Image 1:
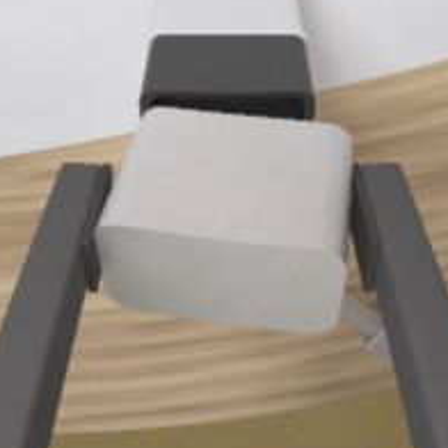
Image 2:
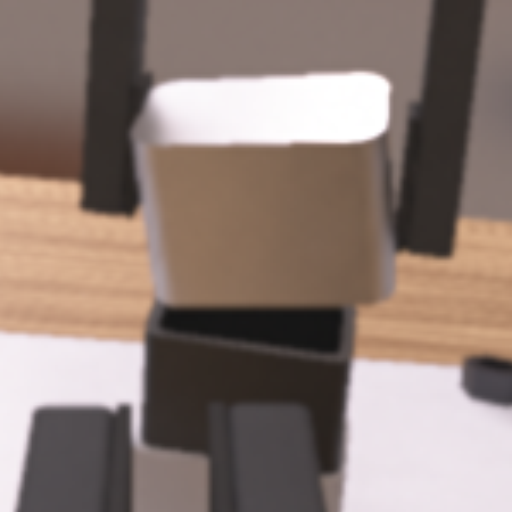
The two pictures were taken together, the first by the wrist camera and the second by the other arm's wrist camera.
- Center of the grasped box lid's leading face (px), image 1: (244, 161)

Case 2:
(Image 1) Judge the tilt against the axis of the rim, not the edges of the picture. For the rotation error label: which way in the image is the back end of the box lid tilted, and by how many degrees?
Left, 9.3°

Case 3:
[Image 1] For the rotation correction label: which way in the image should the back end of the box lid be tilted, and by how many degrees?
Right, 9.3°
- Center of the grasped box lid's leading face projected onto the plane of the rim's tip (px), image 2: (272, 319)

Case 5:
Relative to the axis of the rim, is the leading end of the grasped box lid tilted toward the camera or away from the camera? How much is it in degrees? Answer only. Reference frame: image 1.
Toward, 3.2°

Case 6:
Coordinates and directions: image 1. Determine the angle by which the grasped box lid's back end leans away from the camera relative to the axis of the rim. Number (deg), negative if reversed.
3.2

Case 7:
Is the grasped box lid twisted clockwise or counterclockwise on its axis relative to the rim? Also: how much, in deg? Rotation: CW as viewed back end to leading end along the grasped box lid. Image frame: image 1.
0.0°
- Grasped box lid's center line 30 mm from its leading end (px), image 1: (217, 283)
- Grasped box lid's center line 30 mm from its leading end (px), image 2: (260, 109)
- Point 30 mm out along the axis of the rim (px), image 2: (265, 162)
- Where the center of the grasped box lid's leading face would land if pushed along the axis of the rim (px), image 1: (243, 129)
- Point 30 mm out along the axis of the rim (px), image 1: (226, 234)
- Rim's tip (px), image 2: (252, 317)
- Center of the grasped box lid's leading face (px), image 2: (277, 267)
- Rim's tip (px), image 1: (227, 130)

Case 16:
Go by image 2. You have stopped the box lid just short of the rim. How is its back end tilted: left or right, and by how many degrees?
Left, 9.4°

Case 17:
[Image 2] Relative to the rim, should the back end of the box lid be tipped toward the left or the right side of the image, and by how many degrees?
Toward the right side, 9.4 degrees

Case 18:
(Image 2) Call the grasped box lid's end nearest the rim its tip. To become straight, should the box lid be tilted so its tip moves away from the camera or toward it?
It should be tilted so its tip moves toward the camera.

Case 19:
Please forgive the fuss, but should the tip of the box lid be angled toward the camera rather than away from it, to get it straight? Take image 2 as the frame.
Yes
